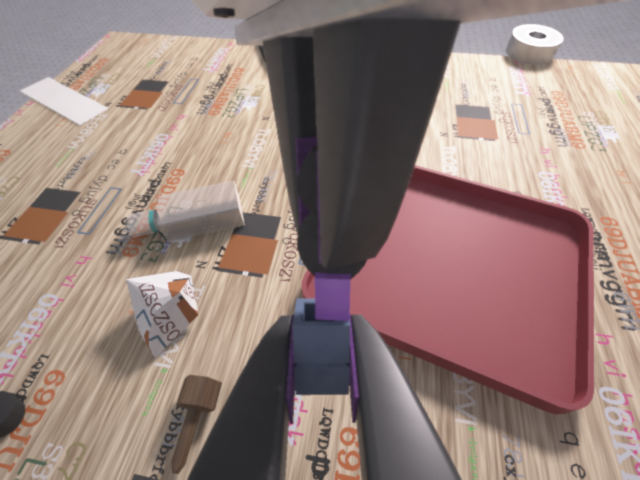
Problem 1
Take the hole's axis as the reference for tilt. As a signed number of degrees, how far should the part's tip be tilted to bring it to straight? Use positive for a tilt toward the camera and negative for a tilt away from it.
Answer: +9.8°
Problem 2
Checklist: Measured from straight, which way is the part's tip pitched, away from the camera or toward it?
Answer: The tip is pitched 9.8° away from the camera.
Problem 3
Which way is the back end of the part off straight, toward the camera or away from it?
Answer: Toward the camera, by 9.8°.
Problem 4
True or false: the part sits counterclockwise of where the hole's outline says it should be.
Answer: False.
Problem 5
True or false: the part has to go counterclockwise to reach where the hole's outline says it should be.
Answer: True.
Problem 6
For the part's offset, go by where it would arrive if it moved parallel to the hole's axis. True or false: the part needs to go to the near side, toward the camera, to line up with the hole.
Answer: False
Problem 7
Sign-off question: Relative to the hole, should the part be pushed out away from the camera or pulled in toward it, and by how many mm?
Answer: Out away from the camera, 1 mm
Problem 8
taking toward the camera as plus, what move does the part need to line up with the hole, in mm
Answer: -1 mm
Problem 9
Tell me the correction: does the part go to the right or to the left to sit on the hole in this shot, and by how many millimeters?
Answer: To the left, 4 millimeters
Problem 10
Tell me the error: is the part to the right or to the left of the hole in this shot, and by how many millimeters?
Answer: To the right, 4 millimeters
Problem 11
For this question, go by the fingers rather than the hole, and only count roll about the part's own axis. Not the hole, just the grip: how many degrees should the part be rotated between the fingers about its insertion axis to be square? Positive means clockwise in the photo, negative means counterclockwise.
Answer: -27.9°
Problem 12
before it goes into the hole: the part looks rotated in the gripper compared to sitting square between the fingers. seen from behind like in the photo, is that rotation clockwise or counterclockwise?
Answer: clockwise
